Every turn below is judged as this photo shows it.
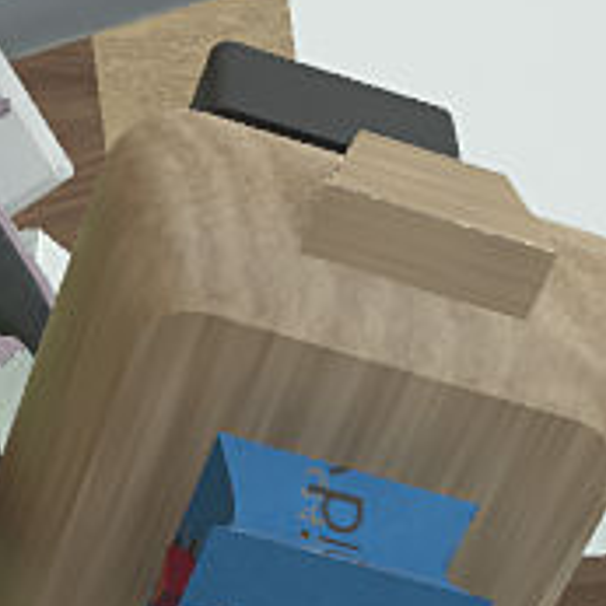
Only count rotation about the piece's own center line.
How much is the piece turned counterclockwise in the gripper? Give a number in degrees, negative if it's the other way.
-19
